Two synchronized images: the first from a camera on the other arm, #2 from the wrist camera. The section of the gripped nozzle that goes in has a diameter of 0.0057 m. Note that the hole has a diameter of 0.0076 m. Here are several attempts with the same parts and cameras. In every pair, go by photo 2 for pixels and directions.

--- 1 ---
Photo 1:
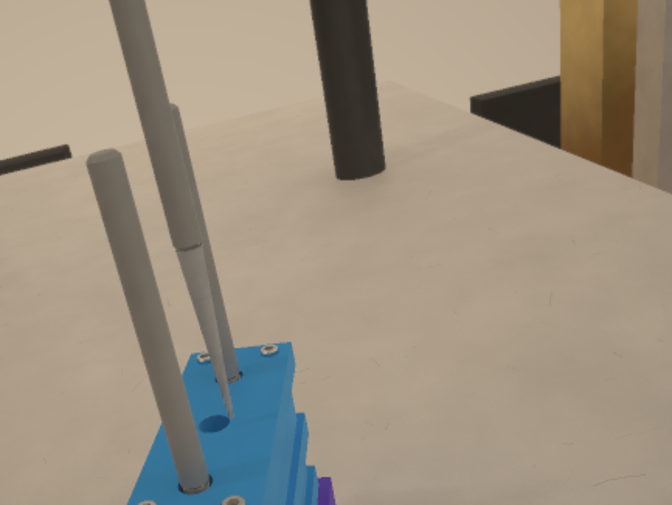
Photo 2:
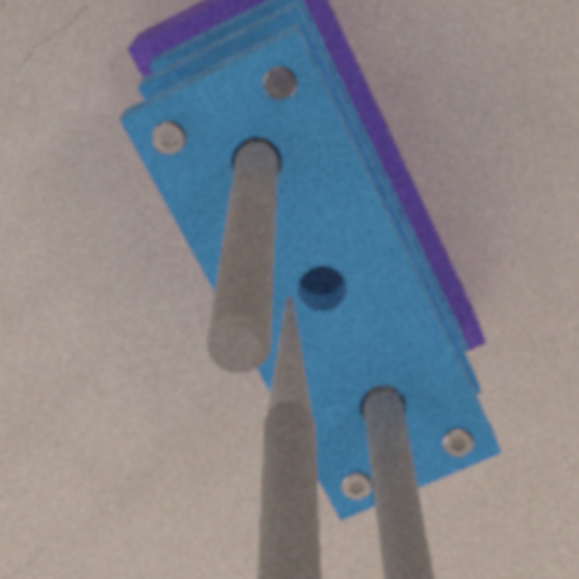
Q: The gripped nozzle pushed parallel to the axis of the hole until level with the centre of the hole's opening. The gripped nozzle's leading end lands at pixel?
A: (289, 294)
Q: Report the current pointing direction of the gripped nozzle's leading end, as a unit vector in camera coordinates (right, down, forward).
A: [0.00, -0.38, 0.92]

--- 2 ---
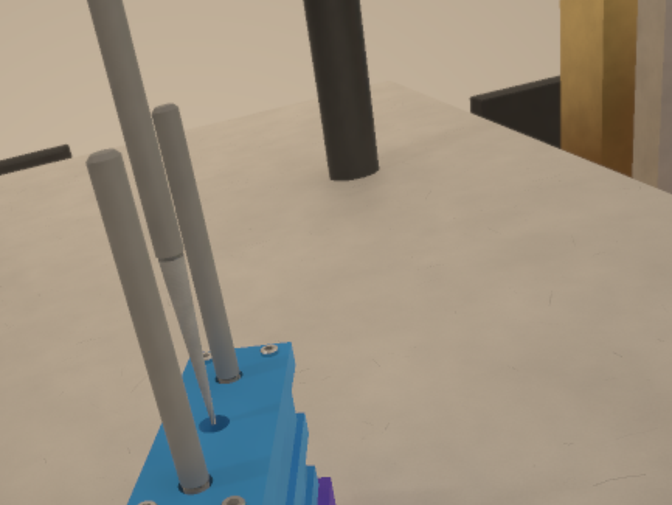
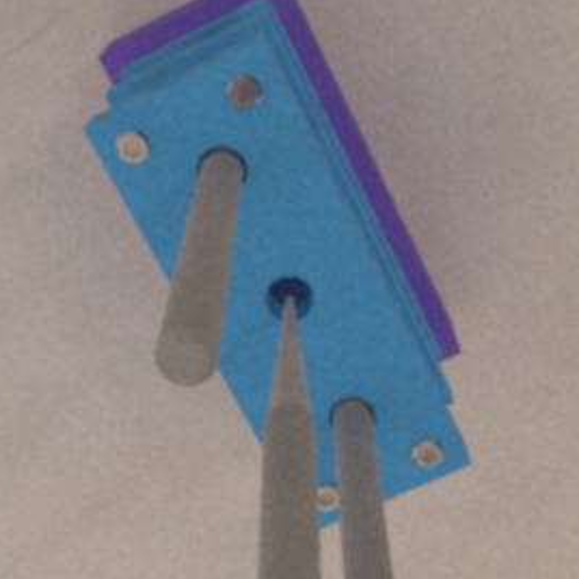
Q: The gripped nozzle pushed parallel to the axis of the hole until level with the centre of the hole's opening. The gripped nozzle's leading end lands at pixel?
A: (289, 299)
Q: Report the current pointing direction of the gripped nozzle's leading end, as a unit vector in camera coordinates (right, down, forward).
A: [0.00, -0.38, 0.92]

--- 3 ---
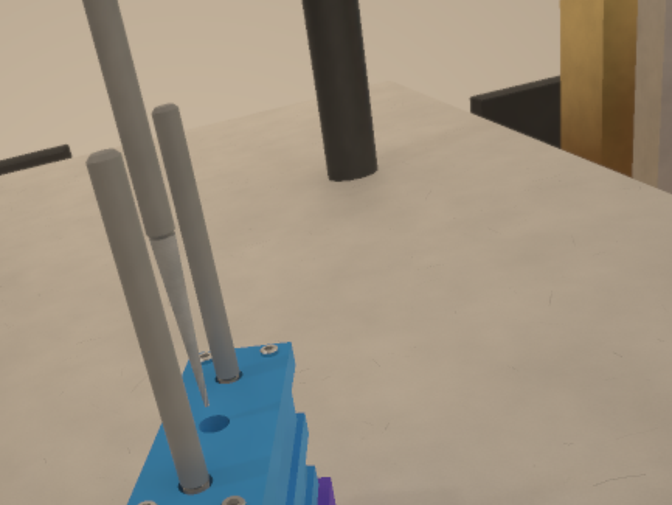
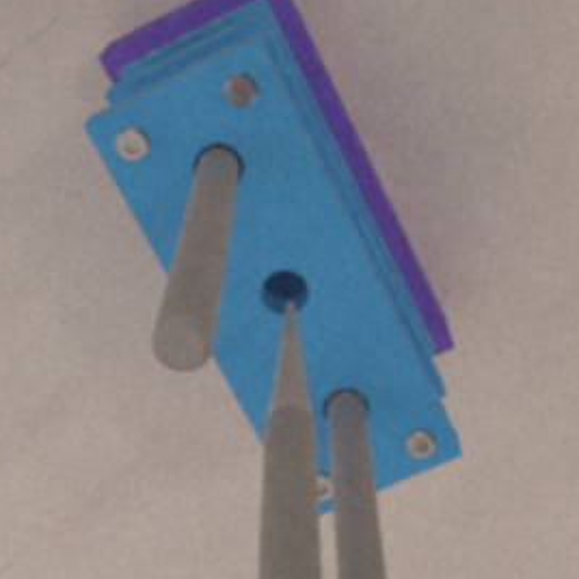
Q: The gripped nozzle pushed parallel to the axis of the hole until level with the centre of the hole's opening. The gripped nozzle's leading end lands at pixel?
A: (290, 293)
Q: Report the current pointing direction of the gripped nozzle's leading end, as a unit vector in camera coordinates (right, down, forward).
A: [0.00, -0.37, 0.93]

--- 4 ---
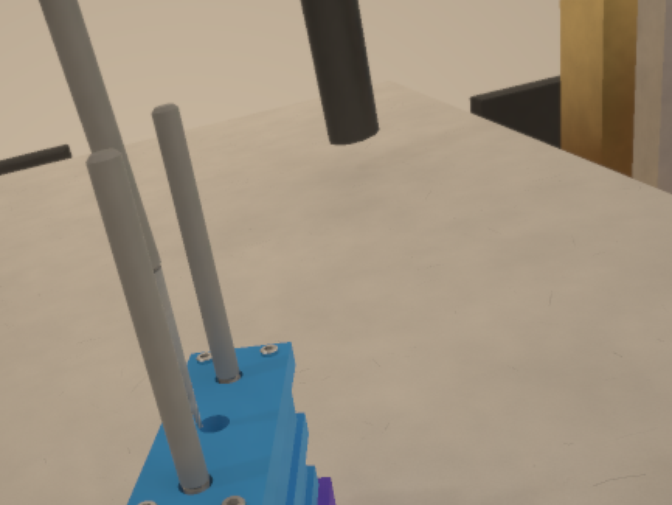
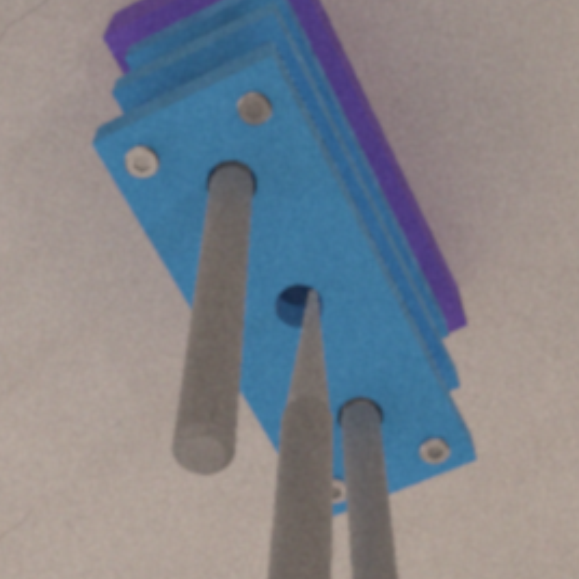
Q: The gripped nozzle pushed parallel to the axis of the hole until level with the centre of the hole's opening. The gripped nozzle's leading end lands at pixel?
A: (313, 291)
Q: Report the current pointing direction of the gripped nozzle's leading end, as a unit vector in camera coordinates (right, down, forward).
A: [0.03, -0.39, 0.92]

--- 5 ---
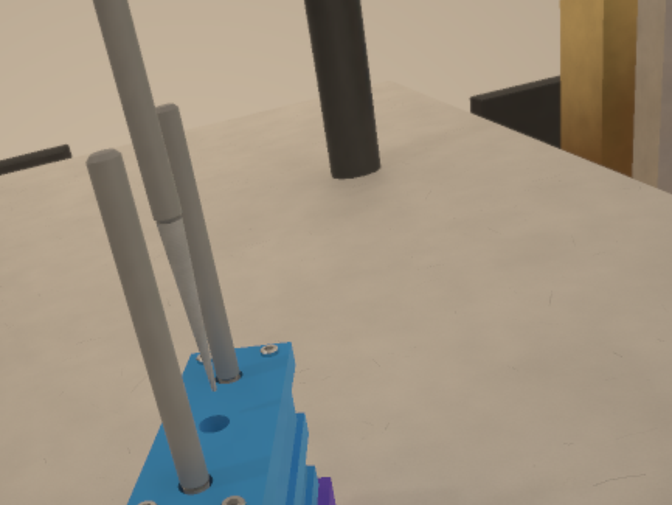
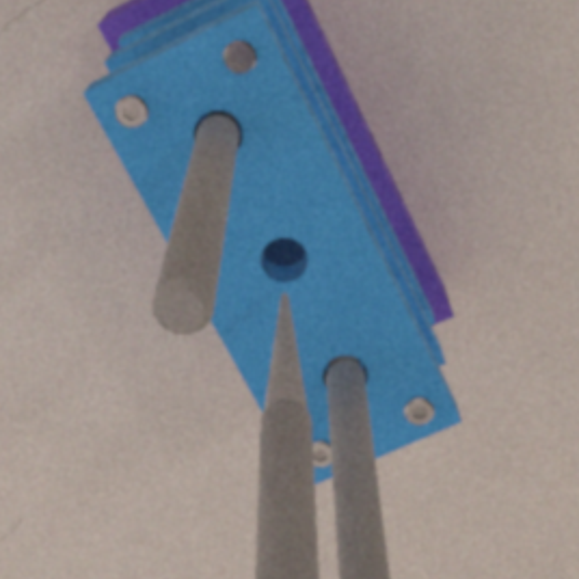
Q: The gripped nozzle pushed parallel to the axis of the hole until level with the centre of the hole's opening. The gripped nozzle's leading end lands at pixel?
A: (284, 278)
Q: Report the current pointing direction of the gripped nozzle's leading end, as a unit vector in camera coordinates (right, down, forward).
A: [-0.01, -0.39, 0.92]

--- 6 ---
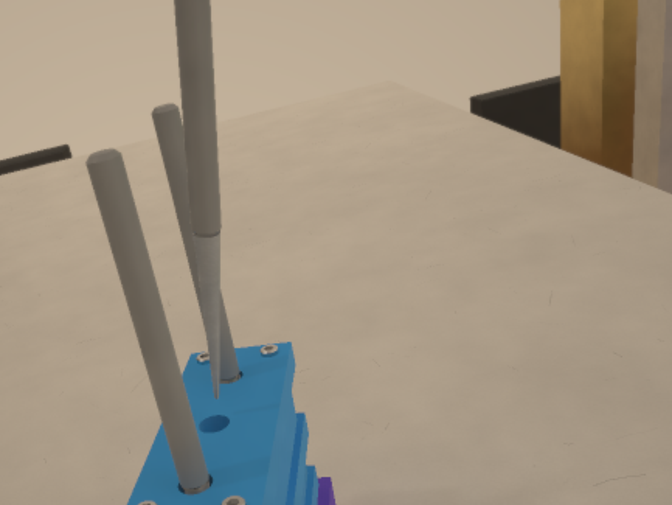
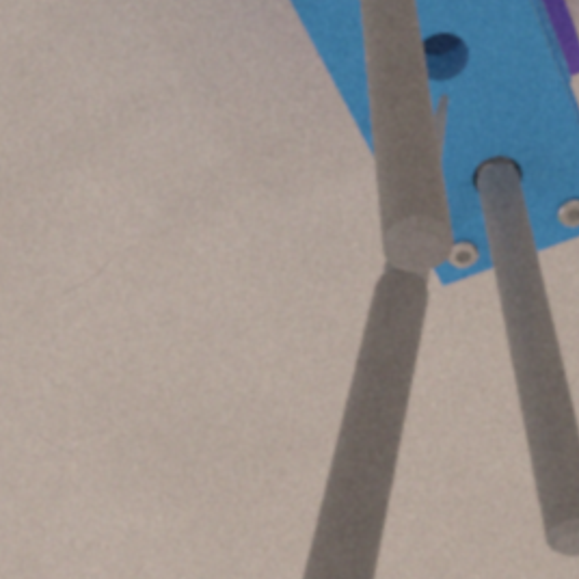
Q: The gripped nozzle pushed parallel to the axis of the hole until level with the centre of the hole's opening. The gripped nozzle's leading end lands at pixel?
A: (440, 77)
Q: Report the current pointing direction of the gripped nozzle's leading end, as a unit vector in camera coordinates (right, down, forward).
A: [0.20, -0.65, 0.73]
